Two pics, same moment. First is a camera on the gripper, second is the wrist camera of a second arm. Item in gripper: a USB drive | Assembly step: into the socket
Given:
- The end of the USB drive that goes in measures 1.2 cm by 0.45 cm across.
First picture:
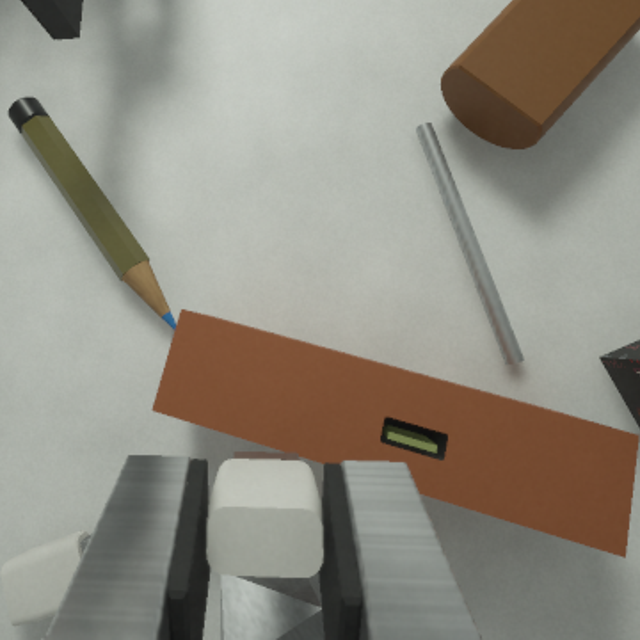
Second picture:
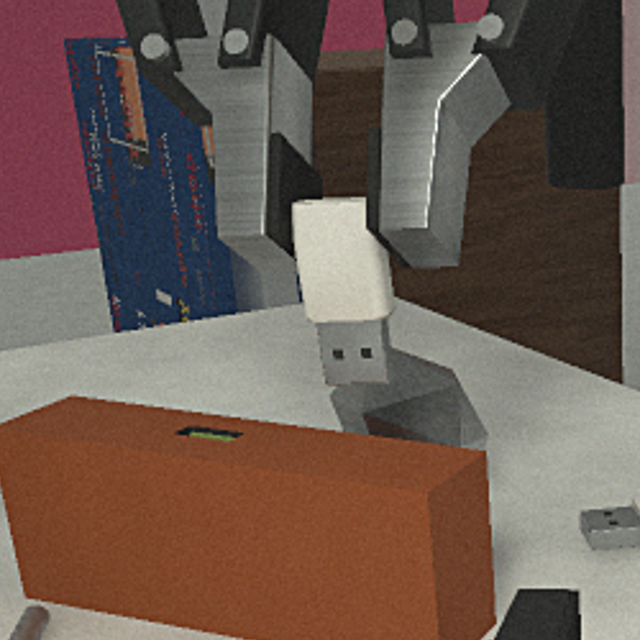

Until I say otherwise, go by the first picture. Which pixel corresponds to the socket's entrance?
(414, 438)
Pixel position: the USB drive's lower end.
(265, 464)
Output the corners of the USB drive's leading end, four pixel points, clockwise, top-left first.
(233, 450), (298, 452), (298, 478), (232, 476)
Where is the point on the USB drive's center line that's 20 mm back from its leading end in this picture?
(265, 504)
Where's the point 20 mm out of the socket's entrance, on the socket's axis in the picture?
(439, 461)
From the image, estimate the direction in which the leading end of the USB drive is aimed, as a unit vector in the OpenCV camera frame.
[0.03, 0.18, 0.98]
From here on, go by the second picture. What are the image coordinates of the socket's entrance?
(209, 433)
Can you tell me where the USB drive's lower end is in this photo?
(360, 381)
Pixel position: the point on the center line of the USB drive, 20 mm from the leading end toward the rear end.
(344, 272)
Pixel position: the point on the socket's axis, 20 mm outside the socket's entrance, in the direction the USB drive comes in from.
(193, 328)
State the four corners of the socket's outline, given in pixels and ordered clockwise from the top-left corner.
(171, 433), (189, 425), (246, 433), (229, 441)
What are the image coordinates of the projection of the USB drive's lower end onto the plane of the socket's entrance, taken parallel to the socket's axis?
(365, 432)
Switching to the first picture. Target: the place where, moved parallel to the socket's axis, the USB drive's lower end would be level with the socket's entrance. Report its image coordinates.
(269, 453)
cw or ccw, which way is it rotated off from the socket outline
ccw
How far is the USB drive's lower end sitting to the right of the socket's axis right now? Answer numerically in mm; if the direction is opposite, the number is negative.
-28.8
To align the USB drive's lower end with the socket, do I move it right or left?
Right
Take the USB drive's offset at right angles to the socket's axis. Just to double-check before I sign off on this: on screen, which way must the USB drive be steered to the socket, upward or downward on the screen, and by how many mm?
Upward, 3.3 mm
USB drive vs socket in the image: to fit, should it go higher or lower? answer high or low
high
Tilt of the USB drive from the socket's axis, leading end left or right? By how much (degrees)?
4° left
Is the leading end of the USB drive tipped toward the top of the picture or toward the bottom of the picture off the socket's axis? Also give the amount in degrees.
3° up
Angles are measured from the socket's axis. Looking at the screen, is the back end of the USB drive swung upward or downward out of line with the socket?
downward
